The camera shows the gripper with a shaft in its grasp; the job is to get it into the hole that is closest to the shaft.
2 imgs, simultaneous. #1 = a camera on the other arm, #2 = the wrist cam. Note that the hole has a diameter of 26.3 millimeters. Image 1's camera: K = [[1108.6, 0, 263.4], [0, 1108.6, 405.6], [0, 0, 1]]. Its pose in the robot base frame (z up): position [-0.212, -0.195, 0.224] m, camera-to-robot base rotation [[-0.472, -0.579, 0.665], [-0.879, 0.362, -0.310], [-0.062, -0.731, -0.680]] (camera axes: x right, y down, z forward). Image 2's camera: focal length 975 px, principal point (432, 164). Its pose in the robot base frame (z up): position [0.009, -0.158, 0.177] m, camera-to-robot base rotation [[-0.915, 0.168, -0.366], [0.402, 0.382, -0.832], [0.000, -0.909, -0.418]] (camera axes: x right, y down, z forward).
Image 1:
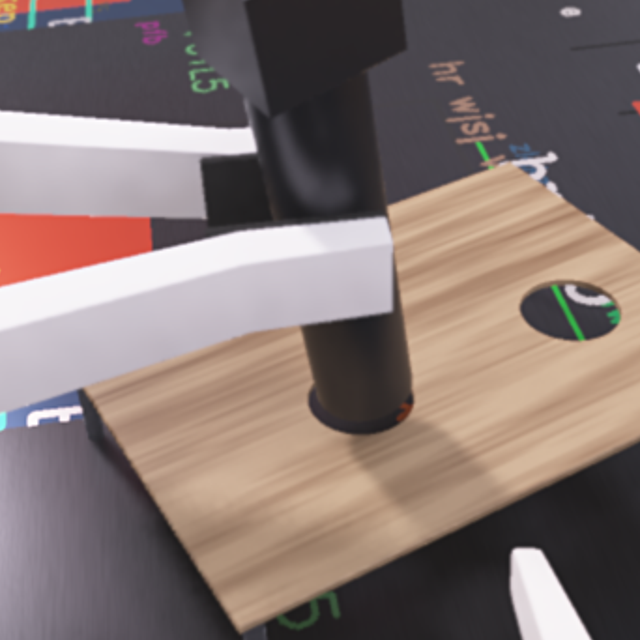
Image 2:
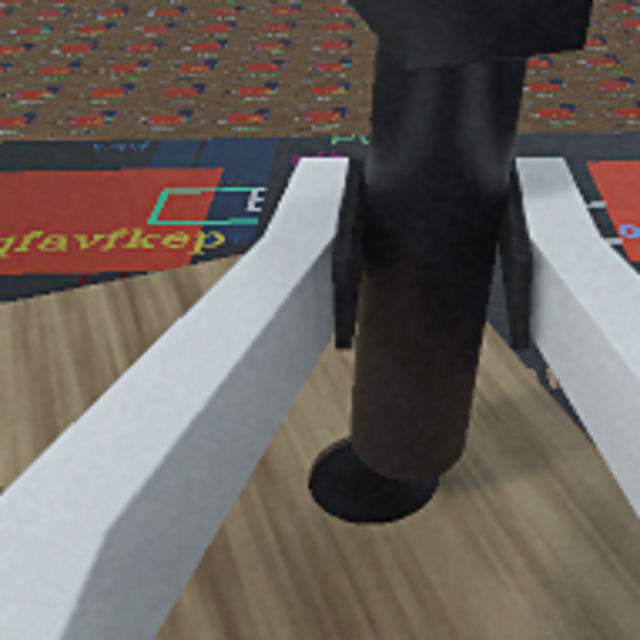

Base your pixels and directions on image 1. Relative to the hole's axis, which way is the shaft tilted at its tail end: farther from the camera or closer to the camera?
closer
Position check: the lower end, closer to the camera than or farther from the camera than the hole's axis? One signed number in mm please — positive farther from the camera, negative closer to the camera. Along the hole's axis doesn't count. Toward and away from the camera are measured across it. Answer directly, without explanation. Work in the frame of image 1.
-6.9
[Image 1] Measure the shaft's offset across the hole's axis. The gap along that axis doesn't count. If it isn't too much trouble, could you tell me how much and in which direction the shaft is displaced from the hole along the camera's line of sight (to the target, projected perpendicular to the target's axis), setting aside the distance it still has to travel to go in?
6.9 mm toward the camera
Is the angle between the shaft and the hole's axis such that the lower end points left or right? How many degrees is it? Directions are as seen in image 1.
right, 7 deg
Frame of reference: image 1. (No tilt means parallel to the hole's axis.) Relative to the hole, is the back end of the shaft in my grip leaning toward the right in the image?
No
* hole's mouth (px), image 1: (360, 397)
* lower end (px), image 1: (364, 384)
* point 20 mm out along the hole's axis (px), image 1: (360, 334)
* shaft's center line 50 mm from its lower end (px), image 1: (331, 220)
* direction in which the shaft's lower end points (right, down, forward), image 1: [0.20, 0.64, 0.74]
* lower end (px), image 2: (408, 433)
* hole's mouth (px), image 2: (373, 475)
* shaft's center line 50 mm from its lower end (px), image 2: (431, 228)
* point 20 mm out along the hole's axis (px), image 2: (371, 394)
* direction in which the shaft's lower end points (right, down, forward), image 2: [-0.09, 0.84, 0.54]
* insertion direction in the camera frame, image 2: [0.00, 0.91, 0.42]
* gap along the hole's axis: 10.7 mm
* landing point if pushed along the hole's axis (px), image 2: (408, 475)
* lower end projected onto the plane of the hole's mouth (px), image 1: (364, 417)
